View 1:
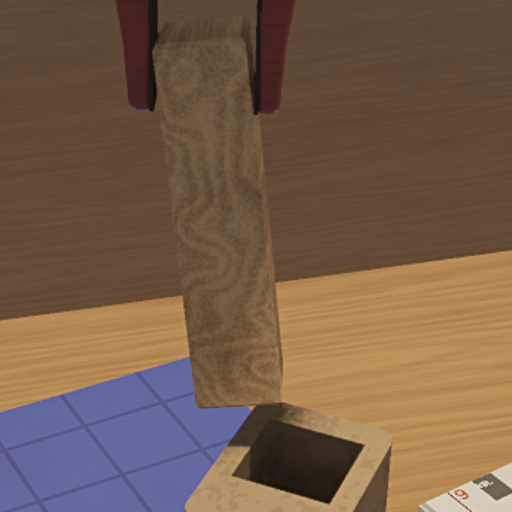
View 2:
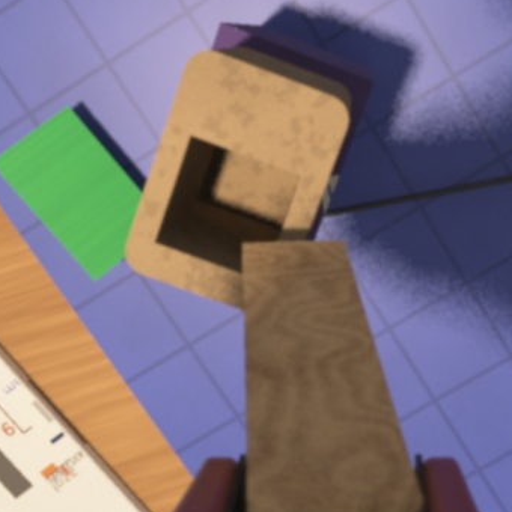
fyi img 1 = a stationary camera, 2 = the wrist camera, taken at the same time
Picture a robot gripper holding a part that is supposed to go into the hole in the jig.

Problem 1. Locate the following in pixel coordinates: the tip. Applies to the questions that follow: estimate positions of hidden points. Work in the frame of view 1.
(240, 388)
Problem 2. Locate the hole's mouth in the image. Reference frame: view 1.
(298, 460)
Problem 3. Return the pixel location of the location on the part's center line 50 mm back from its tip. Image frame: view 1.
(218, 183)
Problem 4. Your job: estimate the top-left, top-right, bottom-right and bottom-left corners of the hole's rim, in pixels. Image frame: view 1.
(270, 418), (365, 444), (329, 504), (230, 475)
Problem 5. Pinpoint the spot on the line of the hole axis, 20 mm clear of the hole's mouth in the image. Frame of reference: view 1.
(302, 387)
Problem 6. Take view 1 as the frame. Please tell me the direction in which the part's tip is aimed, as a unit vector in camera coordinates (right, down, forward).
[0.12, 0.92, 0.38]
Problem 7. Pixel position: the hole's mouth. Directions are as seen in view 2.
(227, 209)
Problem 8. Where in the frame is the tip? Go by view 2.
(293, 285)
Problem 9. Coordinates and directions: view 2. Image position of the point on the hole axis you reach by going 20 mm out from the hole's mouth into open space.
(212, 230)
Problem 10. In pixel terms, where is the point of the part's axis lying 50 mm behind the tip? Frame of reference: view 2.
(313, 422)
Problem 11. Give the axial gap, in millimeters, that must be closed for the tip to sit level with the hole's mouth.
9.3 mm
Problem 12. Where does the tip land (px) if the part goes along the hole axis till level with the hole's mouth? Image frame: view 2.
(296, 274)
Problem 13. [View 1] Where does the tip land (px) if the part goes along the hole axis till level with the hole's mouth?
(240, 421)
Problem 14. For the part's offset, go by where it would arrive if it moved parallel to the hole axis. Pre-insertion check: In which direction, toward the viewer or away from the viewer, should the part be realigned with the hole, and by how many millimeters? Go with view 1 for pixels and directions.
Toward the viewer, 13.3 mm
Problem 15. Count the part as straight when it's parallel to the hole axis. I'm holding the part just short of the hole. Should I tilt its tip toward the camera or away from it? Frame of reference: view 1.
Away from the camera.
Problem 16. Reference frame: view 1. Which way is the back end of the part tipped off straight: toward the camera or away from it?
The back end is tipped away from the camera.
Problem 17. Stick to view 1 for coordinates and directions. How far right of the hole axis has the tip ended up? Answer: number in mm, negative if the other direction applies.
-13.6
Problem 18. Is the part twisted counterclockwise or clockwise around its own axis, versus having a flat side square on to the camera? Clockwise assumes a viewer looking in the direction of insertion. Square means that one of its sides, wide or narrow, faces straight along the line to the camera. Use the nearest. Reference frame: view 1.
clockwise
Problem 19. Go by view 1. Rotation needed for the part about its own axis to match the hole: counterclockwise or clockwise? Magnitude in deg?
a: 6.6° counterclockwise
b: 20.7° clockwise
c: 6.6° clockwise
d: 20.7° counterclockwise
b
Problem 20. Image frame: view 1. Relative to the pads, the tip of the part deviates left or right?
right
